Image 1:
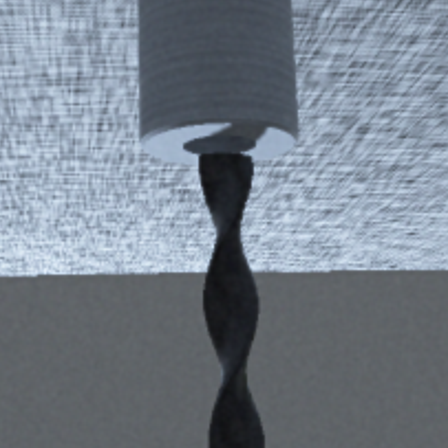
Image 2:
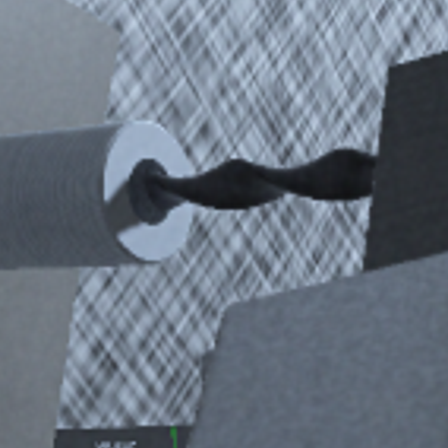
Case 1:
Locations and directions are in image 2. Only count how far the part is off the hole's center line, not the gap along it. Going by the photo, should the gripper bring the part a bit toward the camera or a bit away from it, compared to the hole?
A bit away from the camera, 0.7 mm.
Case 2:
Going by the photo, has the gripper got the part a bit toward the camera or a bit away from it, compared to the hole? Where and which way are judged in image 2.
A bit toward the camera, 0.7 mm.
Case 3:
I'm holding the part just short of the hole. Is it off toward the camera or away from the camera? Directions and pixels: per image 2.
It's off toward the camera.
